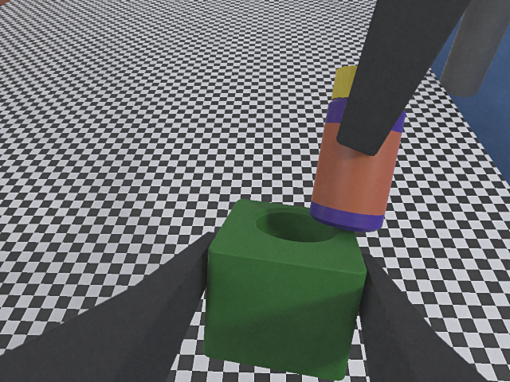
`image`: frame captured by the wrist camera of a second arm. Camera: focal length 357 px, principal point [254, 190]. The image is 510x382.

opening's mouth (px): [295, 223]
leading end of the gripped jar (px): [344, 222]
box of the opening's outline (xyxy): [256, 209, 334, 240]
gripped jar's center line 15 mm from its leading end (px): [350, 189]
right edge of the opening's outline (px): [335, 229]
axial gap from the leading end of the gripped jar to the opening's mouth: 2.5 mm
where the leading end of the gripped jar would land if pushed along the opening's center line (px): [343, 228]
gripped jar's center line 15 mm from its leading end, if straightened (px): [349, 190]
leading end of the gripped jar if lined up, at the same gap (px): [296, 217]
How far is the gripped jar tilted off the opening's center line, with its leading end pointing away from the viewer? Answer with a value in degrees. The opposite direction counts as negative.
-9.8
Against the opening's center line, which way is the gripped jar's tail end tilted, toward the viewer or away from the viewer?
away
